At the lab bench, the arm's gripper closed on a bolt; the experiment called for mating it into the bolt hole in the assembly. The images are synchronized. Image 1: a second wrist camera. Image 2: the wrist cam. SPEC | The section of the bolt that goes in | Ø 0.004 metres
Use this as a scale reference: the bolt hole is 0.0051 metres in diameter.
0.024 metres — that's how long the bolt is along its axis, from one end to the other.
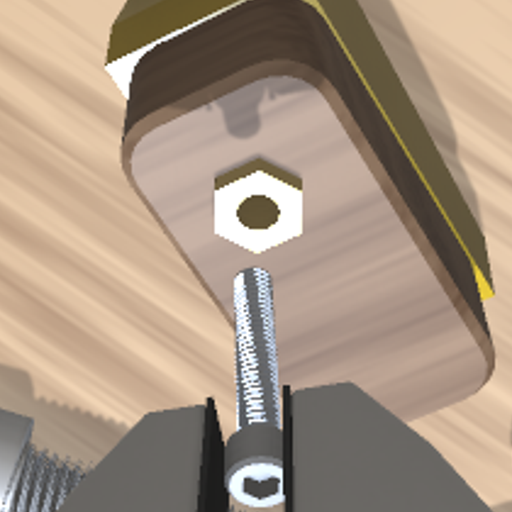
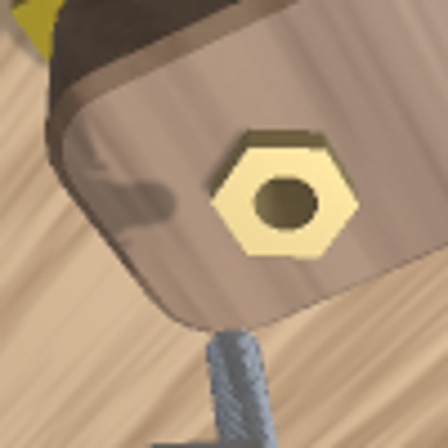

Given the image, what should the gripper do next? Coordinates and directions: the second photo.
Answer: Swing the bolt's tail end 3.3° to the left, pivoting on its tip. Move the bolt 5 mm to the right and 1 mm nearer to the camera. Then slide it straight in.
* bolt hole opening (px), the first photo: (258, 212)
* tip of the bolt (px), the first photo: (253, 280)
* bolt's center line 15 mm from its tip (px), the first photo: (257, 400)
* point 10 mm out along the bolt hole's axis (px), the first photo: (260, 271)
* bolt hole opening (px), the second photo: (285, 203)
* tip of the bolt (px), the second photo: (233, 348)
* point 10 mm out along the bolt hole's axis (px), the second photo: (294, 280)
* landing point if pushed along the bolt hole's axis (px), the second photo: (224, 212)
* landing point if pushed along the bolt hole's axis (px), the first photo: (250, 178)
